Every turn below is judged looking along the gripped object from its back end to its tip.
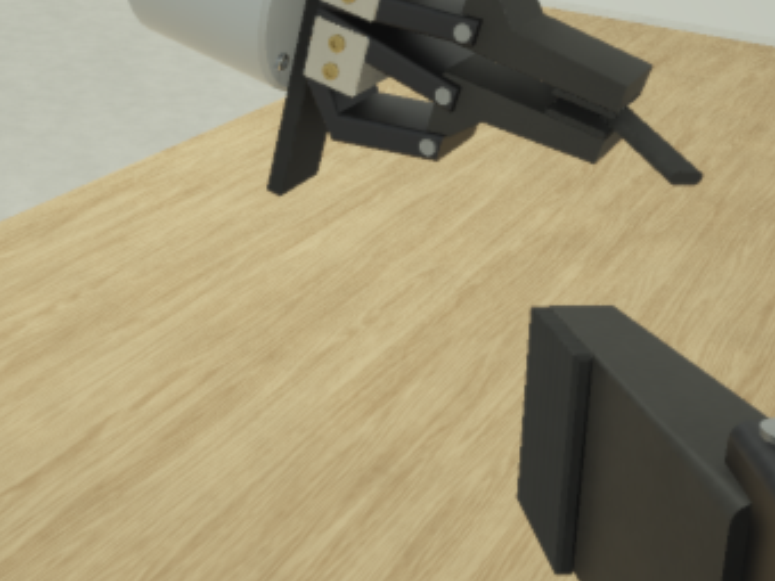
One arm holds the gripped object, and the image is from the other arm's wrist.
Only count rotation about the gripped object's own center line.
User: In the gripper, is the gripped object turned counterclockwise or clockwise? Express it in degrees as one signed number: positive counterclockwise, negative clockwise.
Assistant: 0
